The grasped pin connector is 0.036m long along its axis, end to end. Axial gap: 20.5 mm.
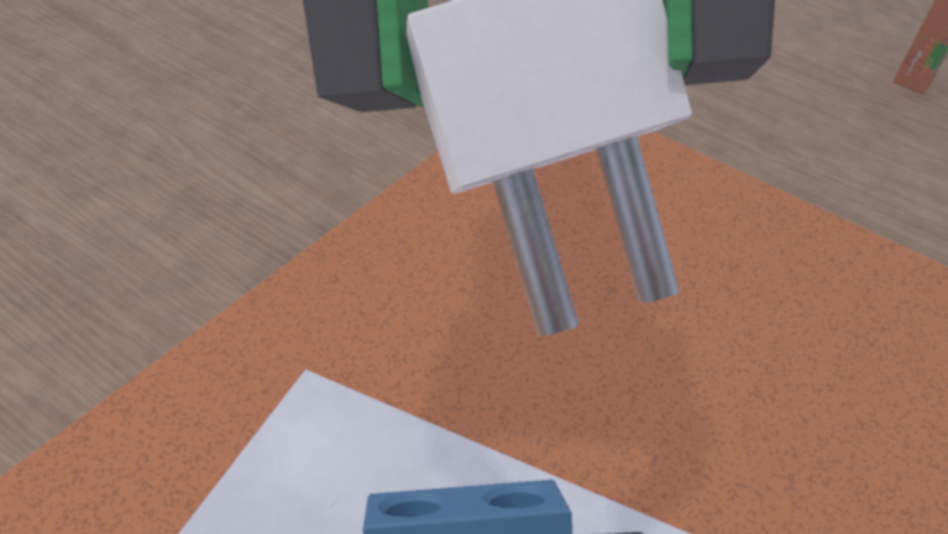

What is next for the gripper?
Swing the grasped pin connector's back end 14° to the right, pivoting on its tip. Shift the grasped pin connector 17 mm to the left and 3 mm toward the viewer. Then guide it straight in.
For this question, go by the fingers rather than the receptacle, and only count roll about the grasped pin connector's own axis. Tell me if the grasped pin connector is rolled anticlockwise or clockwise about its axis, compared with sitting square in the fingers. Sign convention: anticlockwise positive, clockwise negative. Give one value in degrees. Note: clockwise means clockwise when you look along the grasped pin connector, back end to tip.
+16
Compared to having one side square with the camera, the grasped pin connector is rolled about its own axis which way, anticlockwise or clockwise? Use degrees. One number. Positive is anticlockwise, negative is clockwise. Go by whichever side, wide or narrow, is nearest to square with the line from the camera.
+13
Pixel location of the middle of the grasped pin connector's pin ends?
(609, 312)
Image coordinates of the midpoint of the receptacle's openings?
(464, 500)
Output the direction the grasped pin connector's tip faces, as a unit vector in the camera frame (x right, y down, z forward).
[0.30, 0.94, 0.14]
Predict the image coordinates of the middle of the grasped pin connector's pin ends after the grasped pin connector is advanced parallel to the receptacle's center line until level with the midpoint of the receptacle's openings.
(615, 487)
